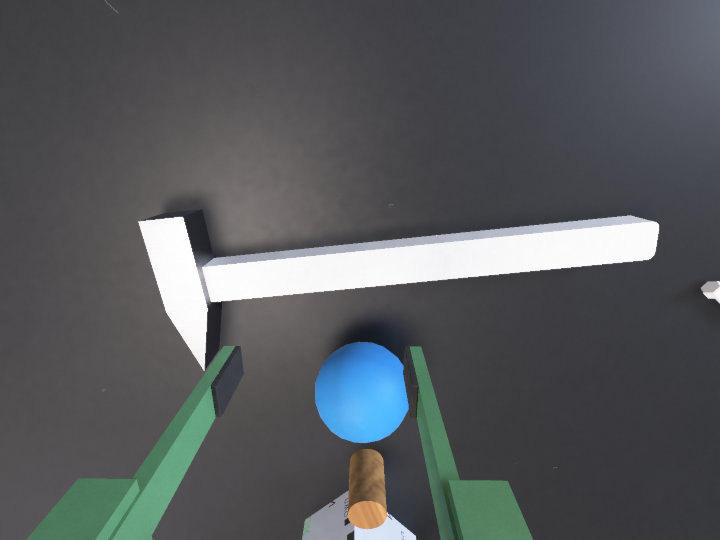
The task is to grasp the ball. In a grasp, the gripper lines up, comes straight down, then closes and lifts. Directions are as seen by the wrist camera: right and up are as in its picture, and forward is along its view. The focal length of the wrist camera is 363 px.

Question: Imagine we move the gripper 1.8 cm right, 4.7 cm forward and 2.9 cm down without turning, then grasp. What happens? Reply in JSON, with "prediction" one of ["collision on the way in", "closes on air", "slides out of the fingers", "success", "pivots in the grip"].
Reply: {"prediction": "success"}

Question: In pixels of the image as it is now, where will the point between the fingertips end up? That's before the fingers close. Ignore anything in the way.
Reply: [361, 389]

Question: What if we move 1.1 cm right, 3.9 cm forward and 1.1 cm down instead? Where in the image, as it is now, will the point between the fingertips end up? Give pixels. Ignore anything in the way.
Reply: [349, 362]

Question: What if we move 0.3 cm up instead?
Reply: [322, 354]

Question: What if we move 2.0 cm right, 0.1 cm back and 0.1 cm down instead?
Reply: [367, 363]

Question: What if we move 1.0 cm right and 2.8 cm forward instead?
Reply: [346, 346]

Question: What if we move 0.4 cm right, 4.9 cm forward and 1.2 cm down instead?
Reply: [337, 360]

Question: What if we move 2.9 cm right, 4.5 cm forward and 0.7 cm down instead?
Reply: [380, 352]

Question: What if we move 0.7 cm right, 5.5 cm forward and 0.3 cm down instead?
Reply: [344, 342]
